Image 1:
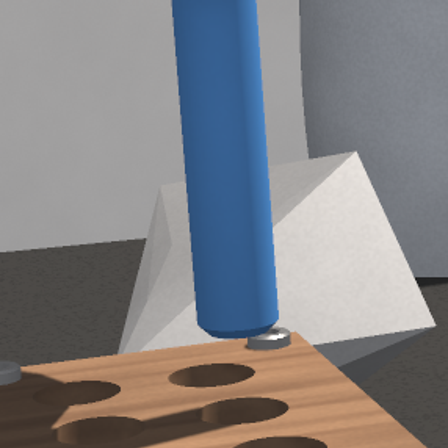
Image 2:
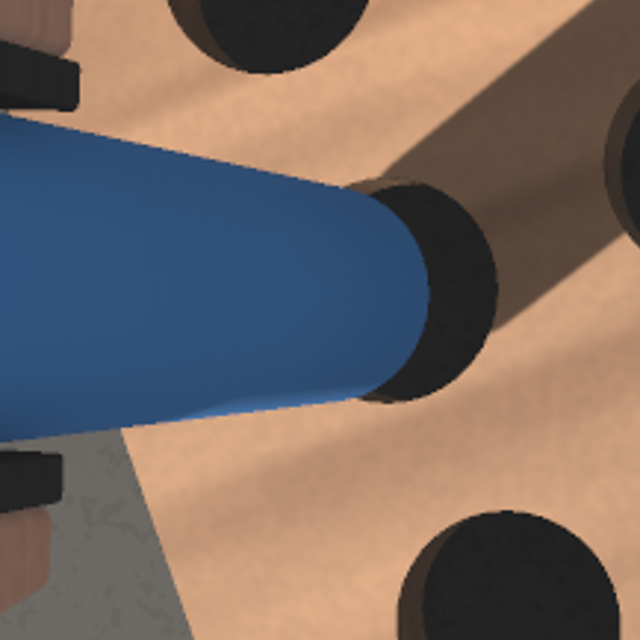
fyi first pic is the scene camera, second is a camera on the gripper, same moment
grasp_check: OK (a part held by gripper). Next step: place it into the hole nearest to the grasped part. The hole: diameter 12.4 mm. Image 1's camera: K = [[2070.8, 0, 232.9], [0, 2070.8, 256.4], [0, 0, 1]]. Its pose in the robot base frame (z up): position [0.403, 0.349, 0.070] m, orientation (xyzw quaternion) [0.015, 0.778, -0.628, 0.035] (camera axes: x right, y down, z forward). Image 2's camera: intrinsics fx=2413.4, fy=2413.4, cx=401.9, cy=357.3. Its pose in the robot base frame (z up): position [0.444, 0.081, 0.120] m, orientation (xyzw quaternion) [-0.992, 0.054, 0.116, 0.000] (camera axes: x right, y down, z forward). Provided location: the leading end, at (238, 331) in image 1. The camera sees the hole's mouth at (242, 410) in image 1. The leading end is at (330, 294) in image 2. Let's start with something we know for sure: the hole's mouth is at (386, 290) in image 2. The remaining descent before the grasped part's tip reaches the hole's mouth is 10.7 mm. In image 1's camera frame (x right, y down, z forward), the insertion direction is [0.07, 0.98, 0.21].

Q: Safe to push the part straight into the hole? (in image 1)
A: Yes. It's lined up and straight, so guide it straight in.
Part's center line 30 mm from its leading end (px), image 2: (126, 285)
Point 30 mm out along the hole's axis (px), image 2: (219, 279)
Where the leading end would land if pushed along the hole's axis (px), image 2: (381, 297)
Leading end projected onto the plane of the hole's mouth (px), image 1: (244, 409)
